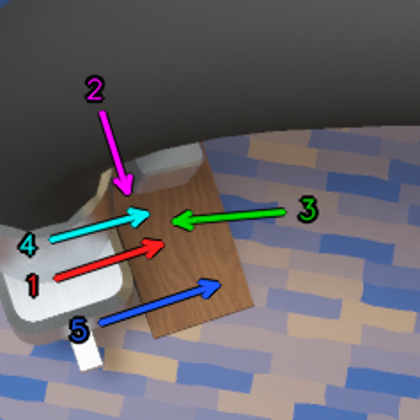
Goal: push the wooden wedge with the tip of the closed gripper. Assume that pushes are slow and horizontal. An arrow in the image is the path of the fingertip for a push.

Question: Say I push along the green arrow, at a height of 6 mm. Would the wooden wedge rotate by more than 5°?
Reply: No
